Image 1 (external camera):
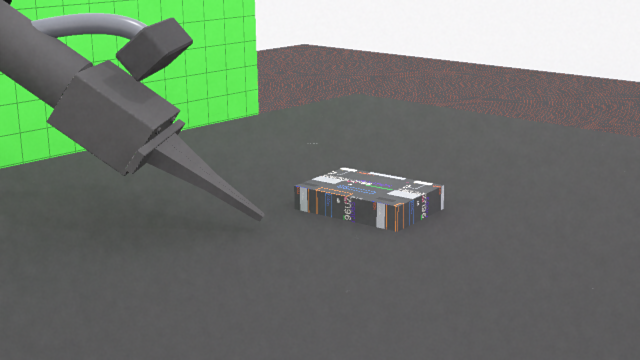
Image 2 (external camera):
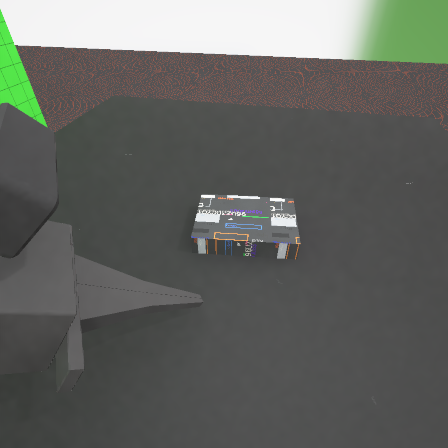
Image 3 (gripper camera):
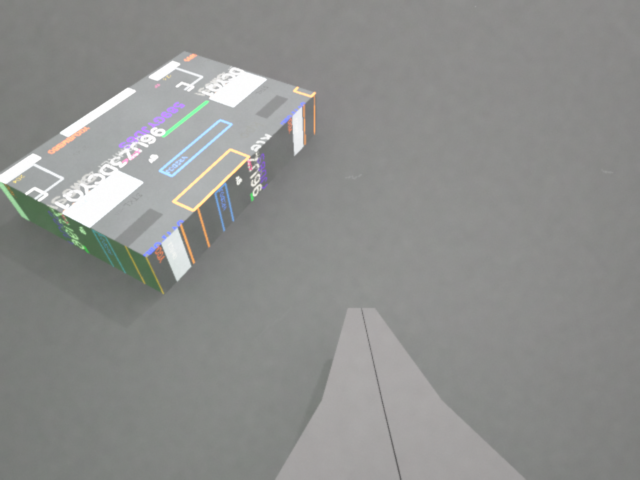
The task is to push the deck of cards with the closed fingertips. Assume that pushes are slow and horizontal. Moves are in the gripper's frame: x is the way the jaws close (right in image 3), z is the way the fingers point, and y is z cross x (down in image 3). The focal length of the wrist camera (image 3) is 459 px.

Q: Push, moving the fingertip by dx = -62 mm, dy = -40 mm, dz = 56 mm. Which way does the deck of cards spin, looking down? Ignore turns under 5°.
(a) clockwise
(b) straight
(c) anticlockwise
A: b
